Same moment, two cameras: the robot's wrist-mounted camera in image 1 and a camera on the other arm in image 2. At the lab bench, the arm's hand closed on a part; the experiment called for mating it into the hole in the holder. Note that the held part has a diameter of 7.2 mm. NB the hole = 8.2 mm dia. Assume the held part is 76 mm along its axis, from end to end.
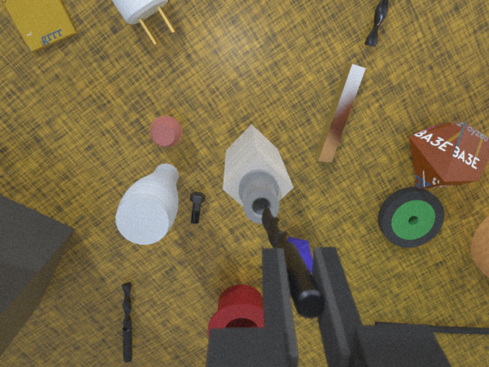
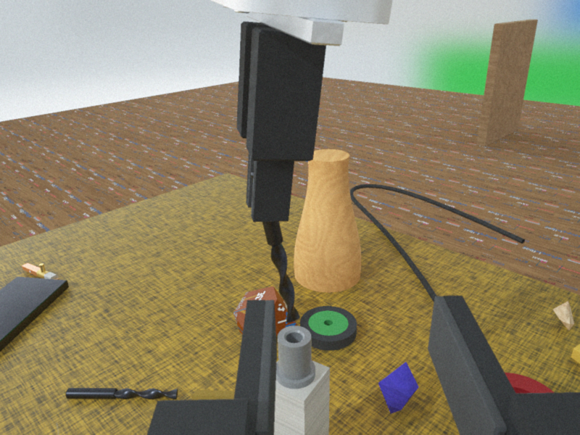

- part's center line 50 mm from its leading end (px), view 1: (290, 261)

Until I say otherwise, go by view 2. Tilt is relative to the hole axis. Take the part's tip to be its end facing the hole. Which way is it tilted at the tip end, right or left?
right

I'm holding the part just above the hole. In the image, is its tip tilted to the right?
Yes
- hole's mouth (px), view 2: (294, 336)

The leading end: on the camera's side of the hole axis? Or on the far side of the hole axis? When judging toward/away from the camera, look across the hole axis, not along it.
far side

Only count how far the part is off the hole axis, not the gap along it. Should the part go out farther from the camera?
No
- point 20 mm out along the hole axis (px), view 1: (264, 227)
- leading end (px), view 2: (293, 319)
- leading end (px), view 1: (268, 215)

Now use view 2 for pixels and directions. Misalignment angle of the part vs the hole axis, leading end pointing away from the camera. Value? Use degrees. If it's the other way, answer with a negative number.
-1

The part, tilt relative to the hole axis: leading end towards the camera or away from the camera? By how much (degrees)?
towards, 1°
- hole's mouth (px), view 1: (261, 207)
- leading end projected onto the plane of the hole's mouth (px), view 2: (293, 333)
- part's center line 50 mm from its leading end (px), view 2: (271, 226)
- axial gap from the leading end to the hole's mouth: 8.3 mm
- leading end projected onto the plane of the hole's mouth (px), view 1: (266, 207)
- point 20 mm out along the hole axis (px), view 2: (293, 301)

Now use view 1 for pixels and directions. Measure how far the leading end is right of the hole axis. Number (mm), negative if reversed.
2.2
